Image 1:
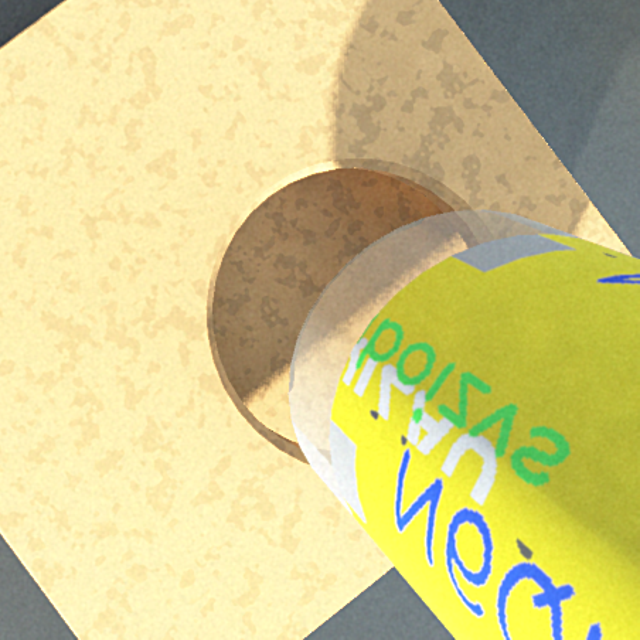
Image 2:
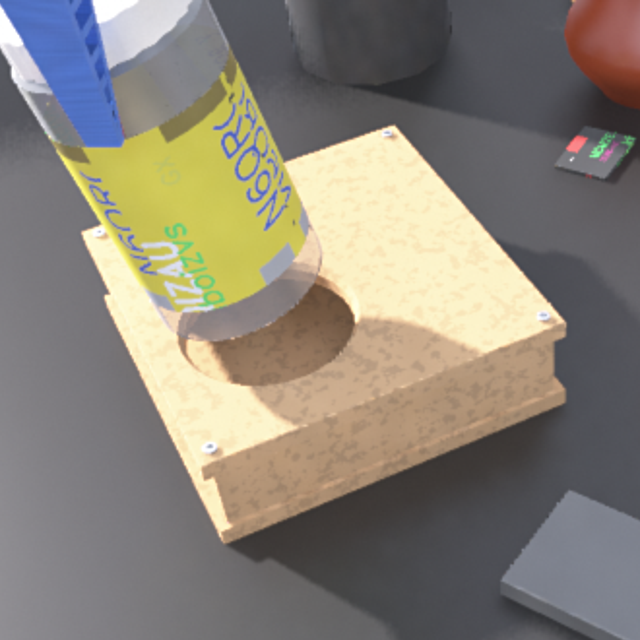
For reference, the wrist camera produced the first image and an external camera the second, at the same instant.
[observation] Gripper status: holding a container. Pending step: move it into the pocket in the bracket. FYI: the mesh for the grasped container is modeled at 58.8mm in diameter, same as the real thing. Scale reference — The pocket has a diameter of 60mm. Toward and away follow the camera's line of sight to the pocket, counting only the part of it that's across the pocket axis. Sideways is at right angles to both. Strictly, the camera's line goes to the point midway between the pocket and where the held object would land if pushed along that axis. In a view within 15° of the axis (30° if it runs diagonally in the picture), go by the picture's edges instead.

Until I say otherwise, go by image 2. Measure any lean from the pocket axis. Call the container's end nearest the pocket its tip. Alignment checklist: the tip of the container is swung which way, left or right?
right
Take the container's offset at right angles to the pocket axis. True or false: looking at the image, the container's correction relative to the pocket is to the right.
True
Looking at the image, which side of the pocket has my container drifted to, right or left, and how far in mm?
Left, 5.6 mm
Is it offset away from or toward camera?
Toward
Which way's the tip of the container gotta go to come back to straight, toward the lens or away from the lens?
Away
